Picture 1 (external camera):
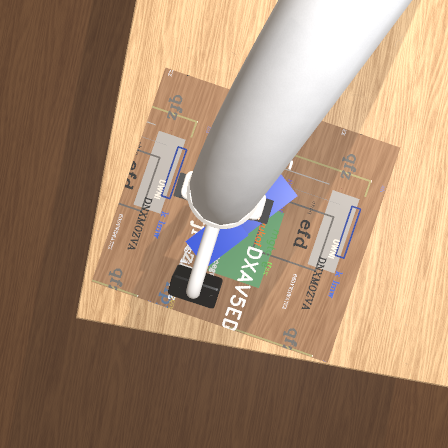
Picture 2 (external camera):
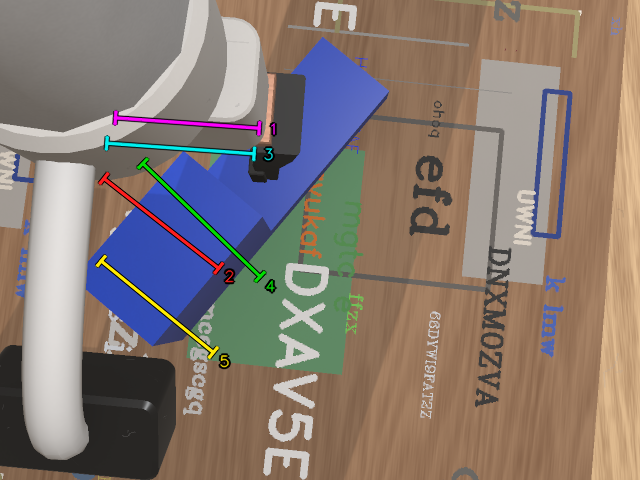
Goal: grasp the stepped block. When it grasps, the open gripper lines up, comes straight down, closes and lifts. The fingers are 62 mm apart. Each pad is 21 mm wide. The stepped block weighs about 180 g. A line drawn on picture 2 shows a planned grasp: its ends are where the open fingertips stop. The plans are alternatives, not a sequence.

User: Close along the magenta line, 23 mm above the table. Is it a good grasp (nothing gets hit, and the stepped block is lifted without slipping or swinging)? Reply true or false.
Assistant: false

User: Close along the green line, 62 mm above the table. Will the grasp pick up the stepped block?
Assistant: Yes

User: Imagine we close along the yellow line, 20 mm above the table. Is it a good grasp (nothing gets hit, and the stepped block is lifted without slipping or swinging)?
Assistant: Yes.
